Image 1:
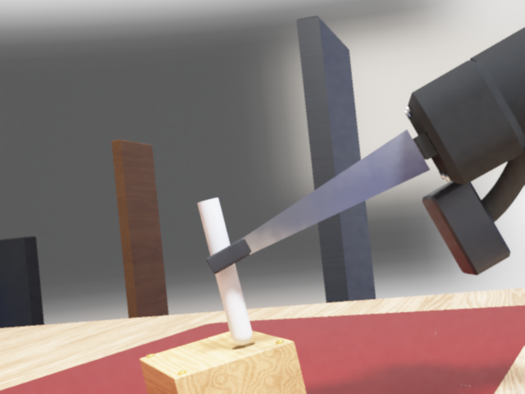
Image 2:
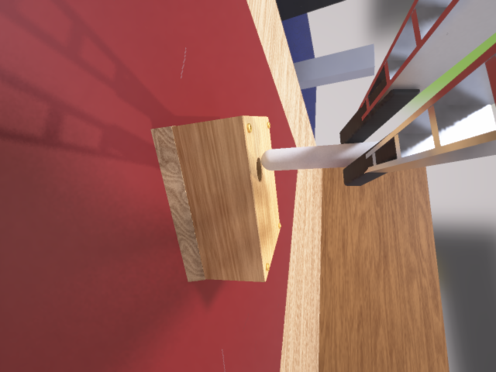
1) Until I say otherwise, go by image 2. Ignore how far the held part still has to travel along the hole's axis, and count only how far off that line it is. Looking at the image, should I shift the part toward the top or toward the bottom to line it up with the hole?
Shift it toward the bottom of the image.
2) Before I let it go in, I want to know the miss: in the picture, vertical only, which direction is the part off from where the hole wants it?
Up
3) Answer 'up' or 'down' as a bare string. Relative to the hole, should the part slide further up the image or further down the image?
down
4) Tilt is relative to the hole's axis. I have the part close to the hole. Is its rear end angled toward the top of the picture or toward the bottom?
Bottom
